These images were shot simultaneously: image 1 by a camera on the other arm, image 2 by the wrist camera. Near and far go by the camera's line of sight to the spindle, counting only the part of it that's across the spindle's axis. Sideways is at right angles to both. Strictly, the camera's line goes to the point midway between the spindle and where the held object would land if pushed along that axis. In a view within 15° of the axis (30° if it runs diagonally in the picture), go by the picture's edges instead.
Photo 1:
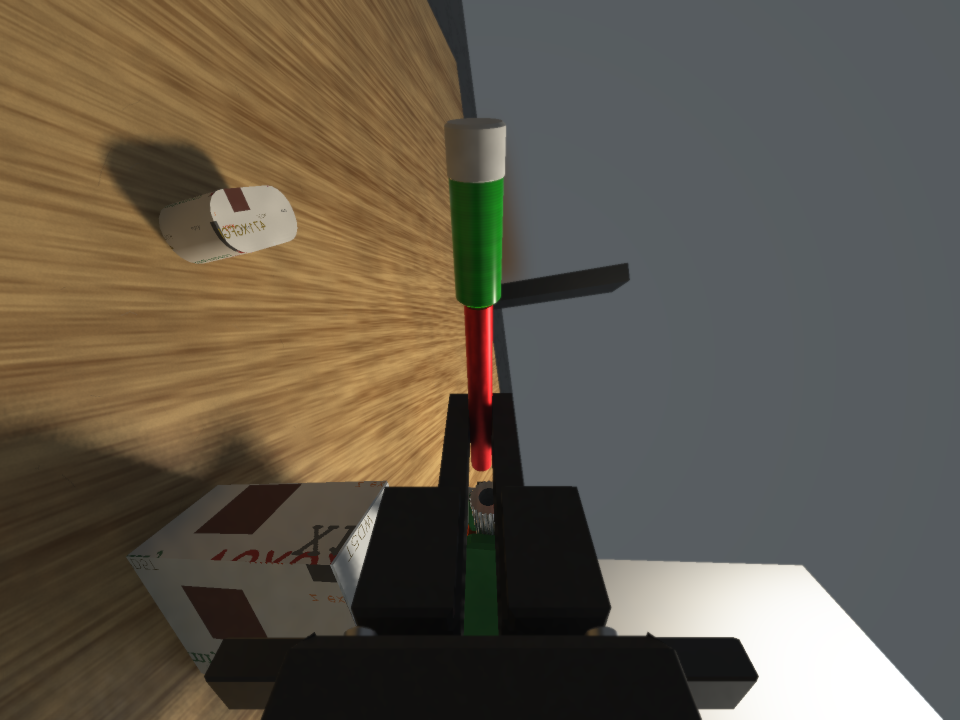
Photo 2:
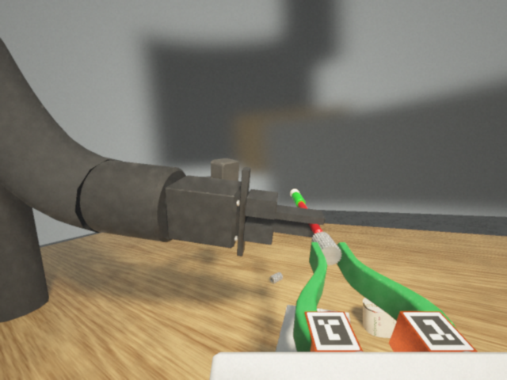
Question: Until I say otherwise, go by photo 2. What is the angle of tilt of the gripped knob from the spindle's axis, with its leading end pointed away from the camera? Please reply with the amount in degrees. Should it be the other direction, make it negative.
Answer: 6

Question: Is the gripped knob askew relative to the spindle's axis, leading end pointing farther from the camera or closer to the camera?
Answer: Farther

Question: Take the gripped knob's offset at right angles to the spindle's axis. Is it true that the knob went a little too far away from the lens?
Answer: No

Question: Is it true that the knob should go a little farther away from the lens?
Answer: Yes
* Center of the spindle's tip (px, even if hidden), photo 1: (481, 465)
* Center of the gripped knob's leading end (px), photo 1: (488, 496)
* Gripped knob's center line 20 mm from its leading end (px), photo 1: (493, 526)
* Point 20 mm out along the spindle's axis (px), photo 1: (482, 496)
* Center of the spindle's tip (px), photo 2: (319, 234)
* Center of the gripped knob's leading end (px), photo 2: (320, 240)
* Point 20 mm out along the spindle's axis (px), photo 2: (328, 248)
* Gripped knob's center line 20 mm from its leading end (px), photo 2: (329, 254)
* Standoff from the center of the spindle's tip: 14 mm
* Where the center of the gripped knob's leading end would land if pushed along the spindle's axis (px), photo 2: (315, 231)
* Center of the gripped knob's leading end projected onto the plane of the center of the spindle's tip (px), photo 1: (488, 474)
